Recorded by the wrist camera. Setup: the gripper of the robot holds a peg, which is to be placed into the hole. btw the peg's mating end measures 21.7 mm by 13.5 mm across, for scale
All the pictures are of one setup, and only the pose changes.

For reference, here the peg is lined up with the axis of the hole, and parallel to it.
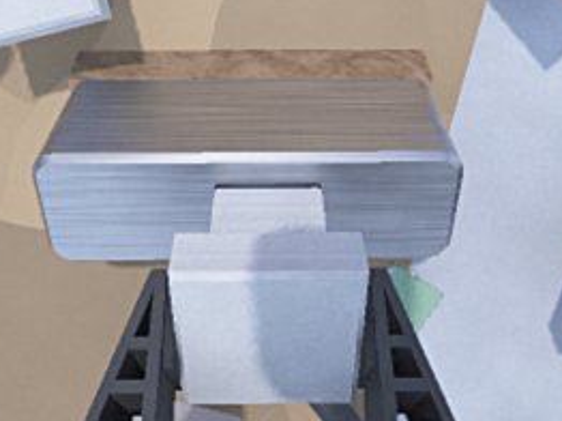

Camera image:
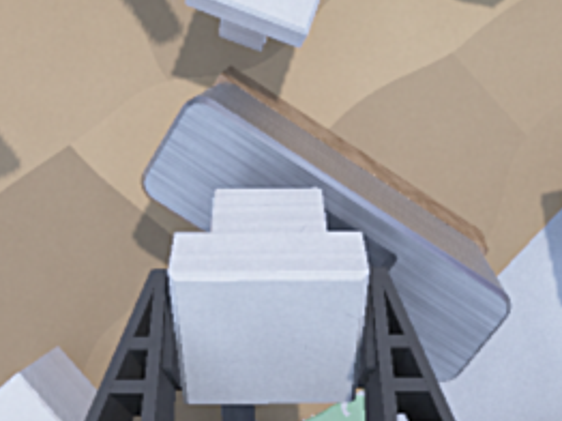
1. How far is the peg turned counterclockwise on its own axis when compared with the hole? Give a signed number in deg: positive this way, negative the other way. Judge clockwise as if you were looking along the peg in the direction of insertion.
32

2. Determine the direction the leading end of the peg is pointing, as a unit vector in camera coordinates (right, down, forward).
[-0.01, -0.57, 0.82]

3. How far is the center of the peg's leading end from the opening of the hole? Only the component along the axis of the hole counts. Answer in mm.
12.1 mm

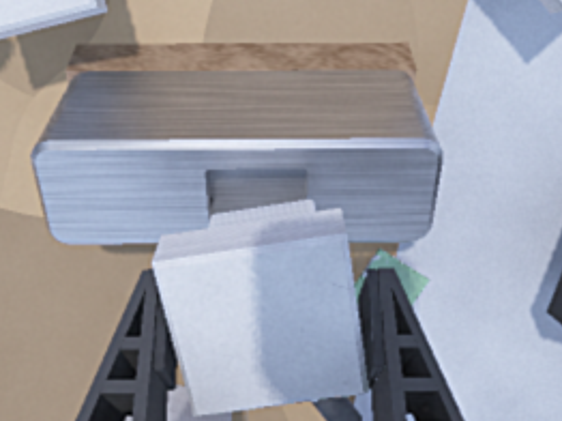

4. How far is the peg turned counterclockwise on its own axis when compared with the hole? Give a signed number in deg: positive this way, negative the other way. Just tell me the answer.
9

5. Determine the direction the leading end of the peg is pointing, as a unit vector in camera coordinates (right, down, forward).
[0.00, -0.39, 0.92]

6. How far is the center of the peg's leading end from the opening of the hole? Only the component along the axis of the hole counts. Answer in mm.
9.8 mm

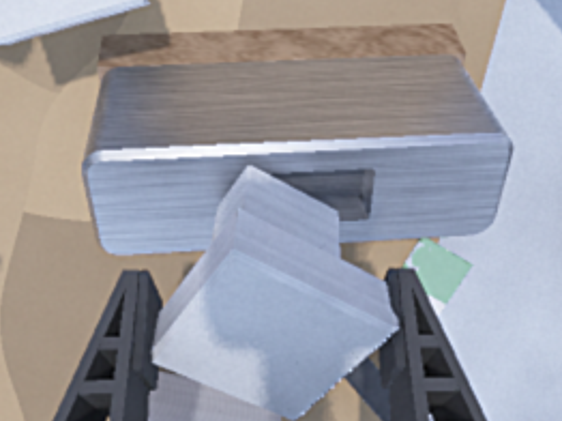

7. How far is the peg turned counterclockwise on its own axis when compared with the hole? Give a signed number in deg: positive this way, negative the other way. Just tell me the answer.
-31

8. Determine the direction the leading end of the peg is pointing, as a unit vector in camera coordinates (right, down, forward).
[0.05, -0.61, 0.79]

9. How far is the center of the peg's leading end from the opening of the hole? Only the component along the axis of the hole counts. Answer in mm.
2.5 mm

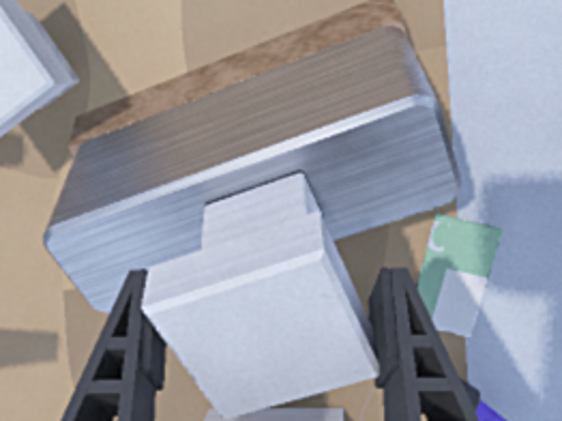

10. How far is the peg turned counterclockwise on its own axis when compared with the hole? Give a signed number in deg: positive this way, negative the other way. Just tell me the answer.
0

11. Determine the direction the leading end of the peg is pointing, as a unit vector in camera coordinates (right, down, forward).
[-0.02, -0.58, 0.81]

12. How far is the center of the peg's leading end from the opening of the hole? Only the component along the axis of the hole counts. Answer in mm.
1.2 mm

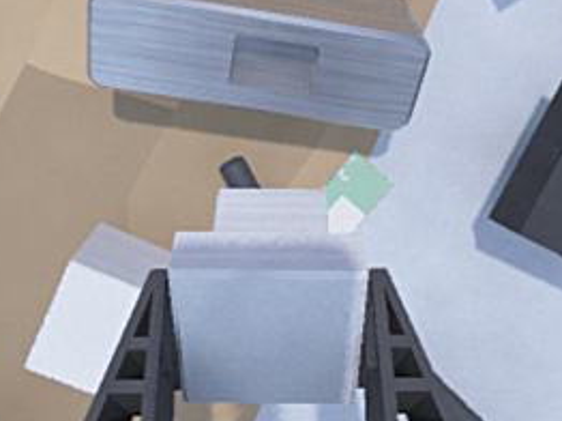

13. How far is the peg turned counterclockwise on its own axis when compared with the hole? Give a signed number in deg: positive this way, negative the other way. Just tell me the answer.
10

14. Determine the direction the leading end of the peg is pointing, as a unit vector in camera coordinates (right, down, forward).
[0.02, -0.57, 0.82]

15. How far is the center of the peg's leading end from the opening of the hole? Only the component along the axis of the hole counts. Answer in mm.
51.1 mm

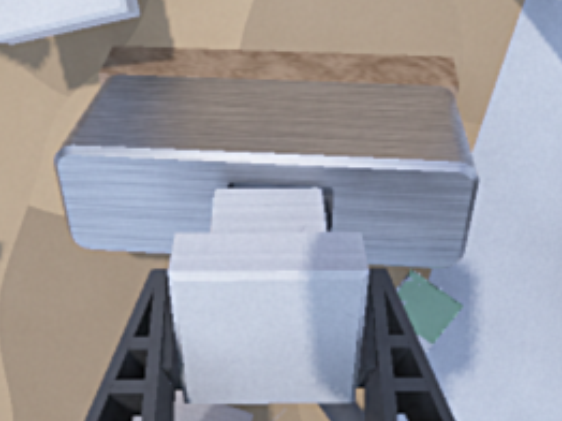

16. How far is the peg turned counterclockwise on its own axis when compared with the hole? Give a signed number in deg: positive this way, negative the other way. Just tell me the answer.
0

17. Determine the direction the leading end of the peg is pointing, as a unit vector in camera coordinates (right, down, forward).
[-0.01, -0.57, 0.82]

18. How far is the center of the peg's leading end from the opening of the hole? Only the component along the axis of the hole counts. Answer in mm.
2.9 mm

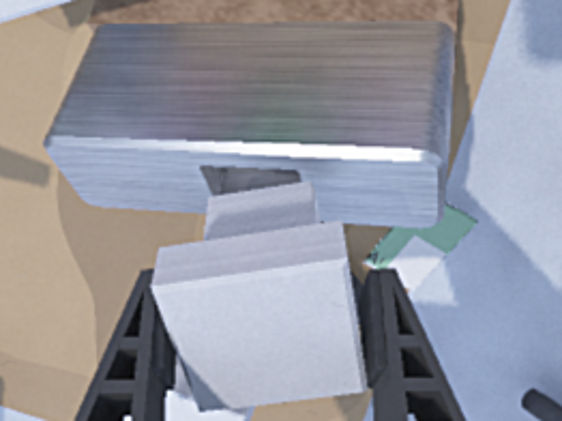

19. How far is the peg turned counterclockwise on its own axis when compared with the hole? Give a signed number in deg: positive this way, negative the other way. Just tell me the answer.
1

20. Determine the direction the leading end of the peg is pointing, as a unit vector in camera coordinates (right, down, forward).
[-0.01, -0.57, 0.82]

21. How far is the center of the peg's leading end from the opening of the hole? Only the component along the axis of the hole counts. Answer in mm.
8.1 mm
